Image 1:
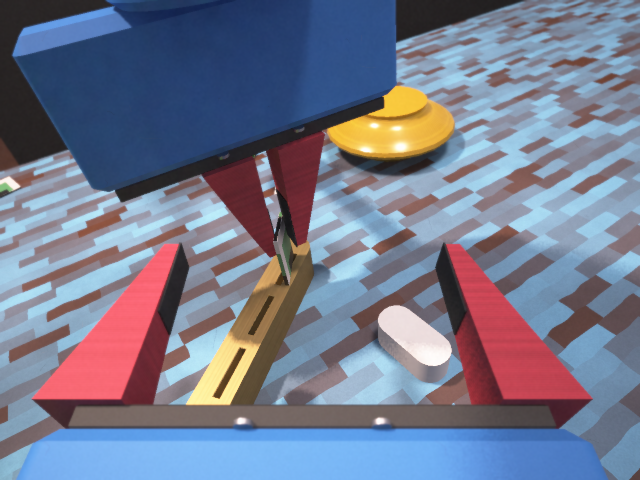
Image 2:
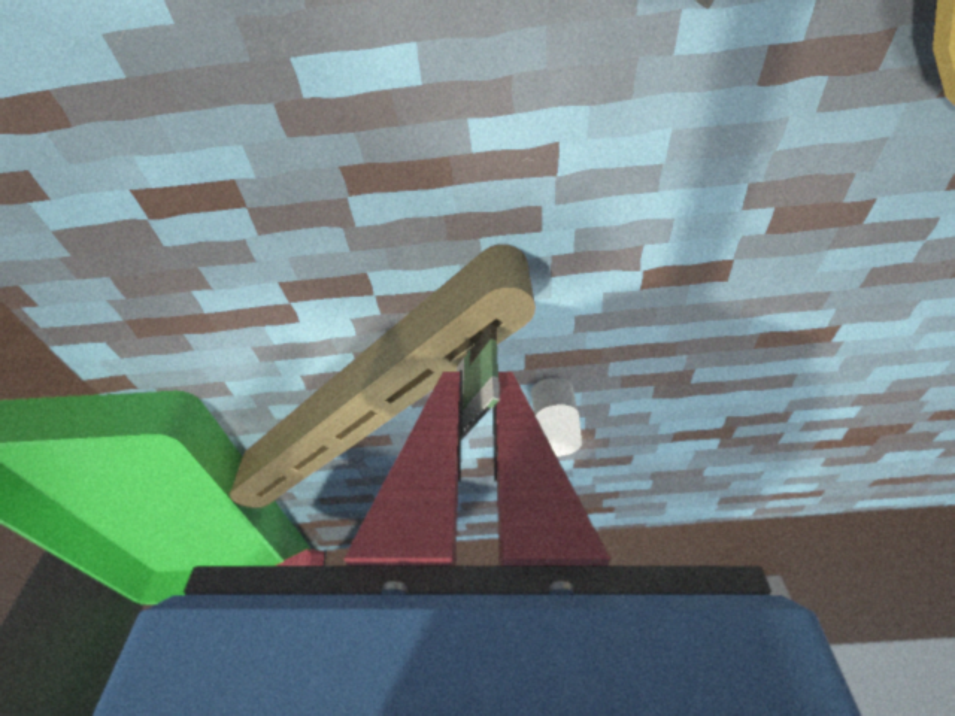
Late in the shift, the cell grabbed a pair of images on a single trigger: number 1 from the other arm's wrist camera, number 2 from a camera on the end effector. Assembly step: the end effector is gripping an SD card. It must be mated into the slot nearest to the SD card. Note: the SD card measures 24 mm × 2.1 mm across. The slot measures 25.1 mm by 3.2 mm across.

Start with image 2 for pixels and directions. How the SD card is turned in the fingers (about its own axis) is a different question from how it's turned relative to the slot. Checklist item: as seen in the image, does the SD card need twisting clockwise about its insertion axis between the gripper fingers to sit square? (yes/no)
No
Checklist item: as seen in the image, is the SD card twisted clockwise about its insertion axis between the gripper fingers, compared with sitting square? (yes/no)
Yes
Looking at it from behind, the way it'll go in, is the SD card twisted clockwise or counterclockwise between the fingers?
clockwise
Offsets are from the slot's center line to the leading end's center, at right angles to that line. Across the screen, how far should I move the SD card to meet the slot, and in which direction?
0.9 mm to the left
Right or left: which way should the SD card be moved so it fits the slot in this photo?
left
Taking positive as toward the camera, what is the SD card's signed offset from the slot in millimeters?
-2.5 mm
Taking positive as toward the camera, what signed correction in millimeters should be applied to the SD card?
+2.5 mm
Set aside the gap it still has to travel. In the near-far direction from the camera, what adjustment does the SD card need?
Move it nearer the camera.
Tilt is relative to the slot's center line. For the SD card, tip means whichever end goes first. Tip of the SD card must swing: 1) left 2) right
1
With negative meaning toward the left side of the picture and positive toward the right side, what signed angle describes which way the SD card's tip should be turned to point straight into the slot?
-2°
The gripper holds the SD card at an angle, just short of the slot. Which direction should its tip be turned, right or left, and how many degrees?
Left, 2 degrees
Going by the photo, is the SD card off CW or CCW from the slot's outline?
It's off 16° CCW.
